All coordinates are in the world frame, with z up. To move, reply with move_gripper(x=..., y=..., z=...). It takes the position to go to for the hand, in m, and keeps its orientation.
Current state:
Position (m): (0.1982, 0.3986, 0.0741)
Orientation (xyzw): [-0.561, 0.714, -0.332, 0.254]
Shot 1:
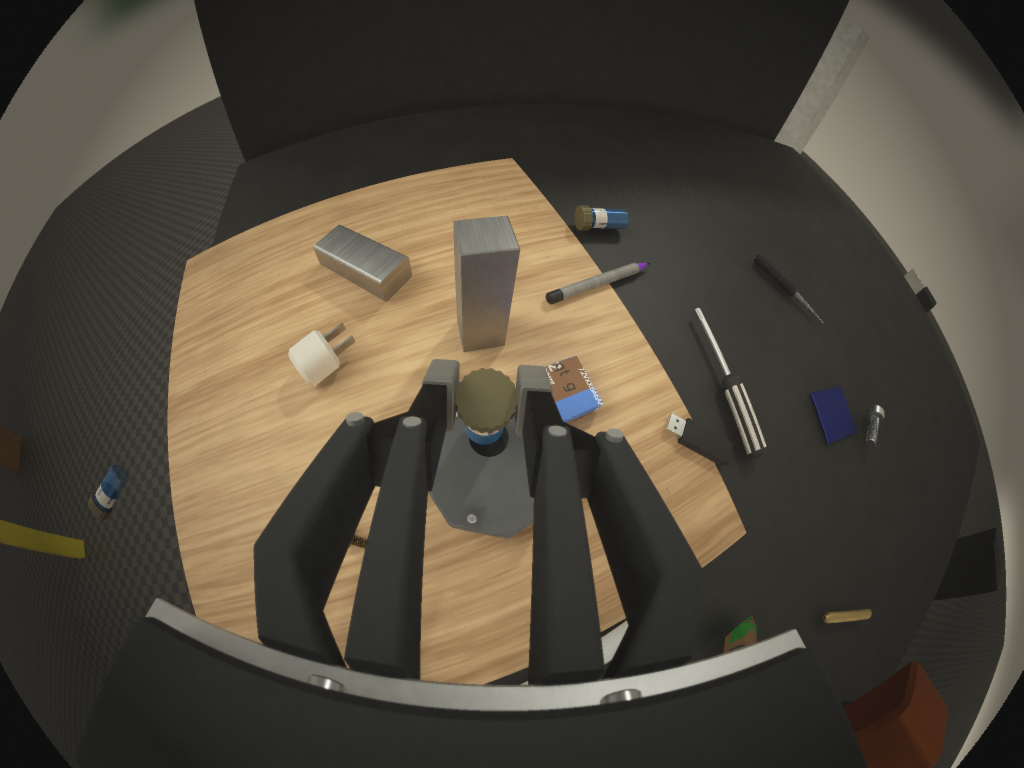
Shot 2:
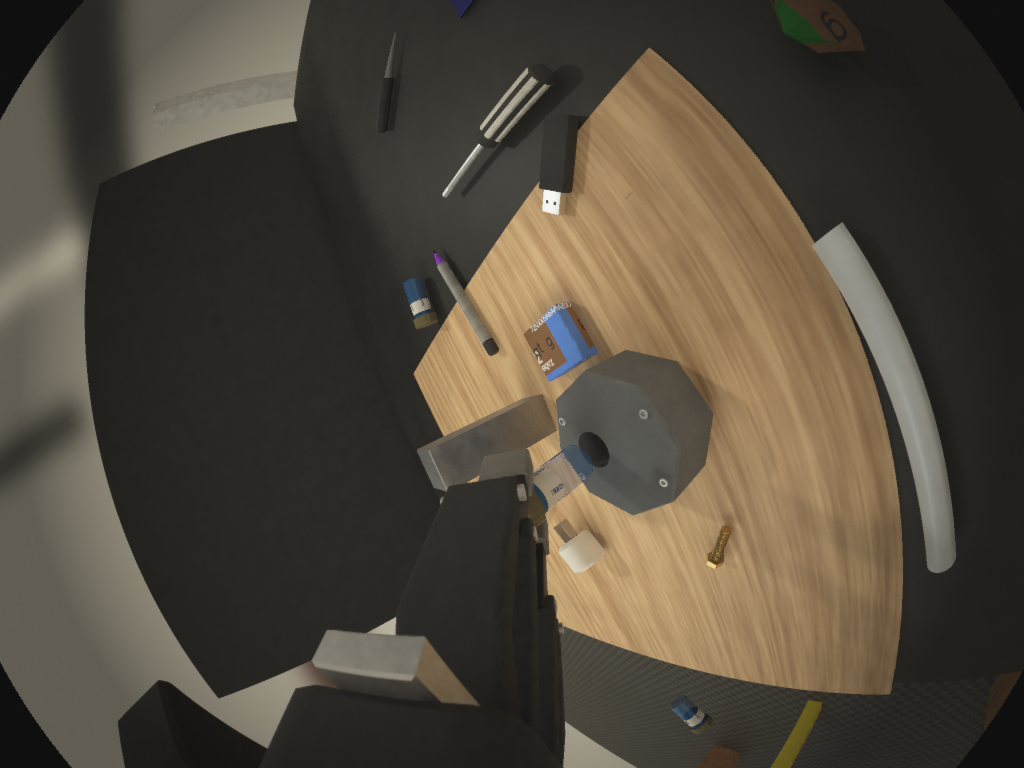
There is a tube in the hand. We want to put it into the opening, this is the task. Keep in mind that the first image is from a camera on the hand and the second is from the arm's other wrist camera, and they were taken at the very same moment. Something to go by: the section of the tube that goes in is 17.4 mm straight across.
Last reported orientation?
[-0.561, 0.714, -0.332, 0.254]
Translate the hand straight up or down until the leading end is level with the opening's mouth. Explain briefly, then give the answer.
Now at (0.1982, 0.3986, 0.0741)
Move by (0.0000, 0.0000, -0.0075)
x: 0.1982 + 0.0000 = 0.1982
y: 0.3986 + 0.0000 = 0.3986
z: 0.0741 - 0.0075 = 0.0666
Answer: move_gripper(x=0.1982, y=0.3986, z=0.0666)
